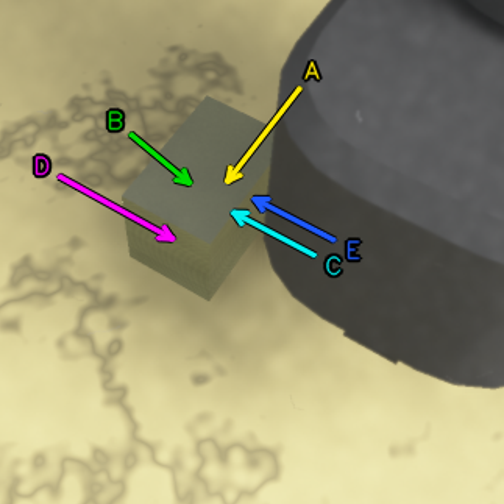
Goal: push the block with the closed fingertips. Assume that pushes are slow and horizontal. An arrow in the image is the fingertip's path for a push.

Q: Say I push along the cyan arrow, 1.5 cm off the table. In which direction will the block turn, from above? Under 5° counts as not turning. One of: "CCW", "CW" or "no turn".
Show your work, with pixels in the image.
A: The push goes from [314, 255] to [233, 212].
In the image, it goes mostly left.
The center of mass is at [208, 198].
The push's line passes through the center of mass.
Pushing left, through the center of mass, slides it with almost no turn.
Answer: no turn
